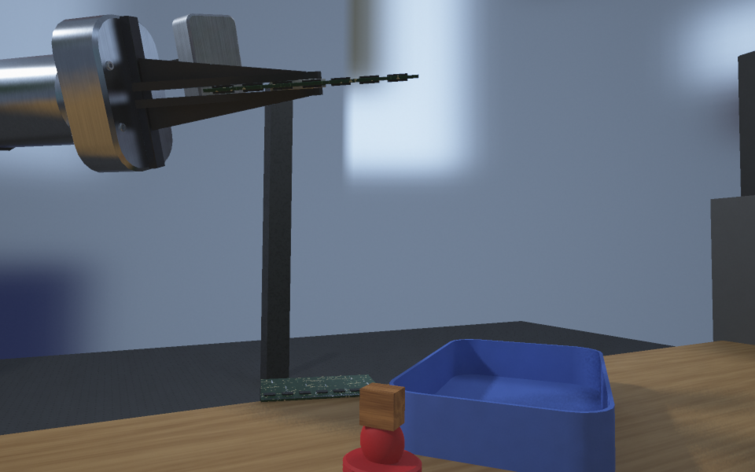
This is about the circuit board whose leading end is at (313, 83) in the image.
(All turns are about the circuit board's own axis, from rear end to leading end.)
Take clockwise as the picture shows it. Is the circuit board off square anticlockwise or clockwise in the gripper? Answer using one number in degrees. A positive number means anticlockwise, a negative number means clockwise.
0
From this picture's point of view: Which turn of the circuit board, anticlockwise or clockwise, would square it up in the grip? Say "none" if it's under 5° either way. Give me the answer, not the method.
none
